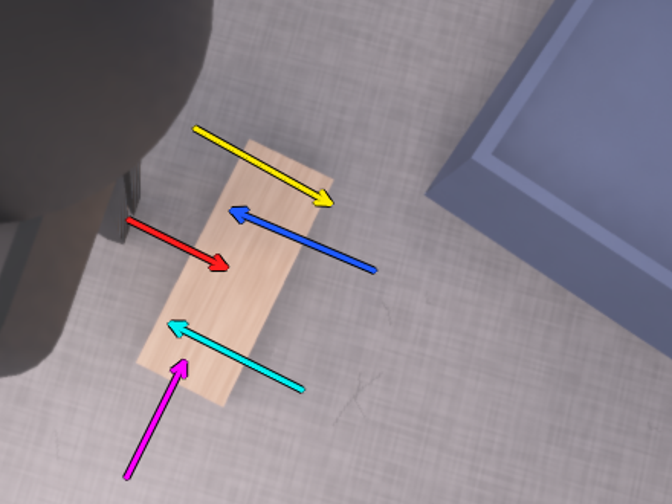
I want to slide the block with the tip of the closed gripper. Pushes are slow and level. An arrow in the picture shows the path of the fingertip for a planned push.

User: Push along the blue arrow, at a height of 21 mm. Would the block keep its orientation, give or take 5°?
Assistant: No

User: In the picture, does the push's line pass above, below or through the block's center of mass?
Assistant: Above it

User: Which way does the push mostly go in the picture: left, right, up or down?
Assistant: left

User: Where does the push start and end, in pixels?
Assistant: From [374, 270] to [232, 210]
